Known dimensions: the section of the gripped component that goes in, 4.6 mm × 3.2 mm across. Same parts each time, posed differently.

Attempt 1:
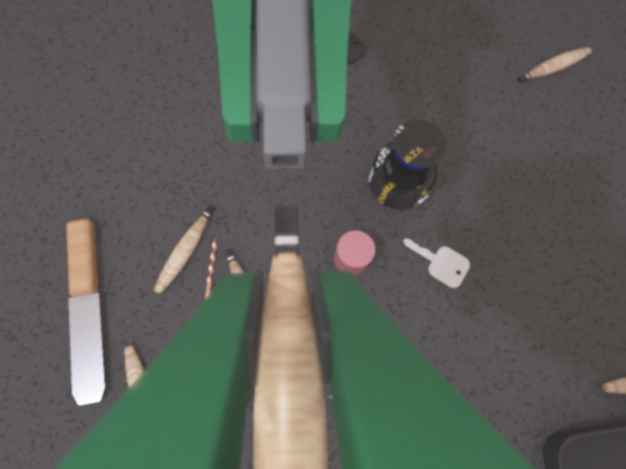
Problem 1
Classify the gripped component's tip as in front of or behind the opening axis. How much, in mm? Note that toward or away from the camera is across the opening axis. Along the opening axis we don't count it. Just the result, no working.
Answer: 0.0 mm
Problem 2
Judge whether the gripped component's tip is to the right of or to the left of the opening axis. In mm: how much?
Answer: 0.0 mm
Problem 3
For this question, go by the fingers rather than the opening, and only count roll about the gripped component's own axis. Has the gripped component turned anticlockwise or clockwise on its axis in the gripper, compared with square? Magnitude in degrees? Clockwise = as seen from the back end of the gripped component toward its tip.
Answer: 0 degrees

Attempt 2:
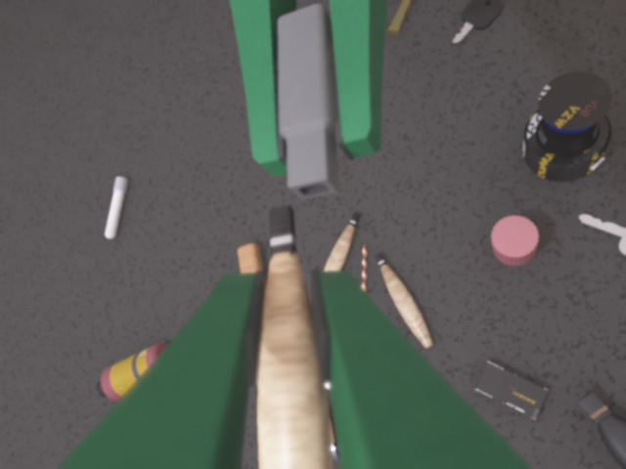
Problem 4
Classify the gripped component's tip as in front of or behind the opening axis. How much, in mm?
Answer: behind, 2.9 mm
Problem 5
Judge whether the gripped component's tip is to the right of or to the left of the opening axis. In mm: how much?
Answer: left, 6.7 mm
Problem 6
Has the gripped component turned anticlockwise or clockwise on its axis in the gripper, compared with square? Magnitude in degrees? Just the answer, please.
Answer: anticlockwise, 20 degrees

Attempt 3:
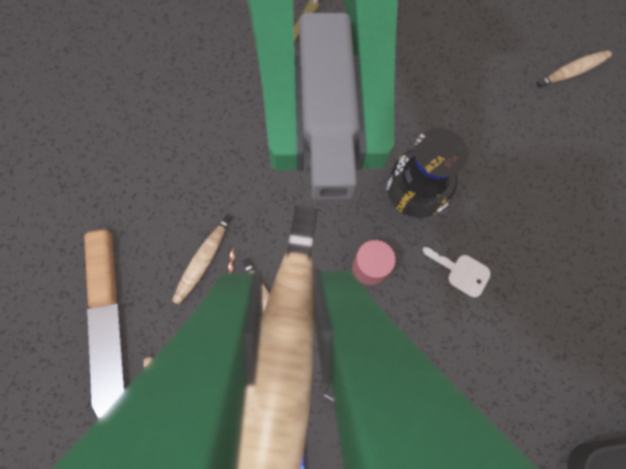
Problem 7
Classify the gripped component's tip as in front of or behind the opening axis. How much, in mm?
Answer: behind, 0.4 mm
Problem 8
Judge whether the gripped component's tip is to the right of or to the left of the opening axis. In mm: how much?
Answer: left, 5.8 mm
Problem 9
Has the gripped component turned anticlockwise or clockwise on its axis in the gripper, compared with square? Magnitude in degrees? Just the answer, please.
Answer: 0 degrees

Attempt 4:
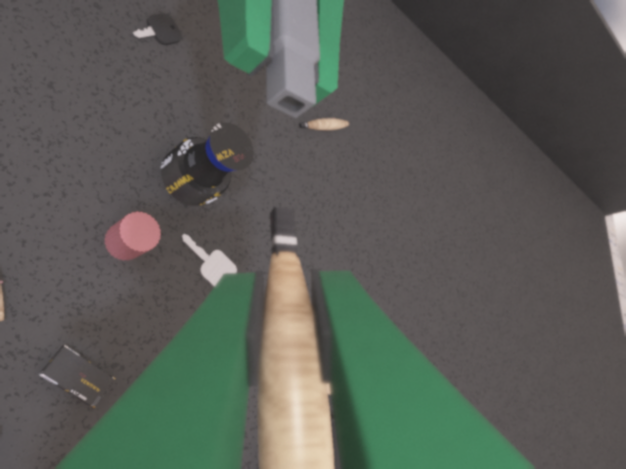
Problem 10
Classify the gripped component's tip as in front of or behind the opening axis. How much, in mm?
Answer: behind, 3.2 mm
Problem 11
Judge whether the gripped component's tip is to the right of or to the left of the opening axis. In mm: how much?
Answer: left, 2.7 mm
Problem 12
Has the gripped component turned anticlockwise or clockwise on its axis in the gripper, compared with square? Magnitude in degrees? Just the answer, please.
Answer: clockwise, 20 degrees

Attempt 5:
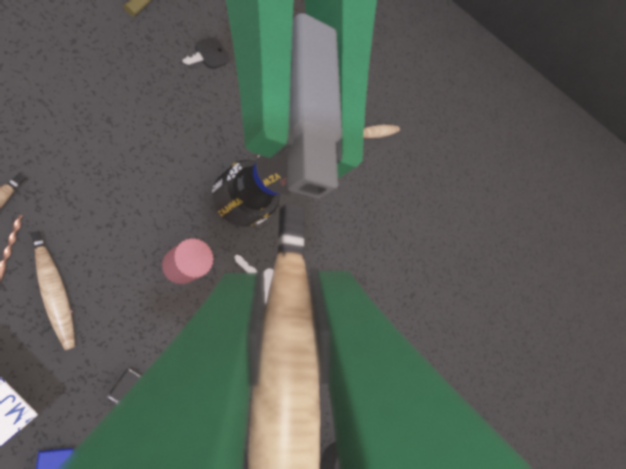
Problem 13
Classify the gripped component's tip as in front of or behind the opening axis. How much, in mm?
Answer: in front, 3.7 mm
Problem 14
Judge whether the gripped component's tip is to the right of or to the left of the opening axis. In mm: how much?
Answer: left, 4.5 mm
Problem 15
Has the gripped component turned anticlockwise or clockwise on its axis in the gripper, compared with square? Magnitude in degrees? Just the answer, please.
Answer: clockwise, 26 degrees

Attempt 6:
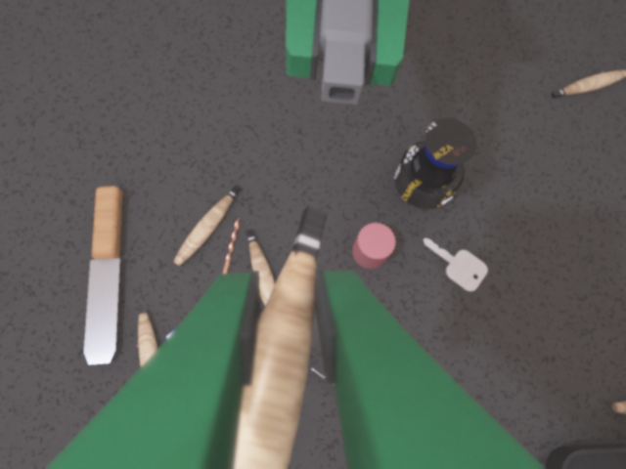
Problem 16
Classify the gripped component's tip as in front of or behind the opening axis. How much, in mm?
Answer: behind, 3.6 mm
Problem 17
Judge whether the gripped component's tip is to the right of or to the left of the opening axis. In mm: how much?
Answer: left, 4.0 mm
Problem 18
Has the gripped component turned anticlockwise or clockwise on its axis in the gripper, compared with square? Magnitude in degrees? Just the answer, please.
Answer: clockwise, 19 degrees

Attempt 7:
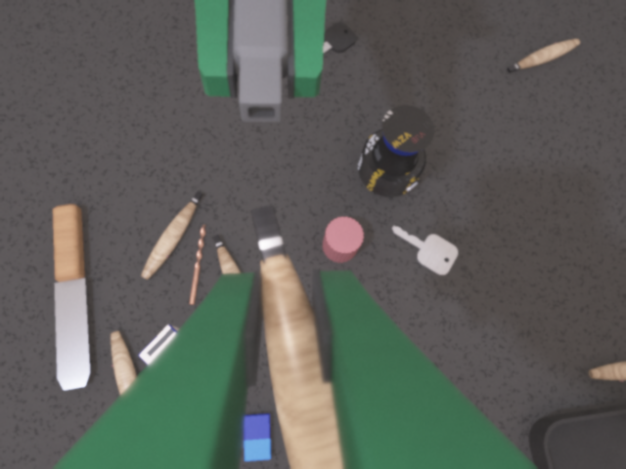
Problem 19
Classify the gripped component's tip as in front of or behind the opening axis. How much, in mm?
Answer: behind, 1.5 mm
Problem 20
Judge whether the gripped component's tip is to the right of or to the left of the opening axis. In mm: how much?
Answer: right, 0.1 mm
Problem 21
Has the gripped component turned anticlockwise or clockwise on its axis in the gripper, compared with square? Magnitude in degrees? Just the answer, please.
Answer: clockwise, 1 degree
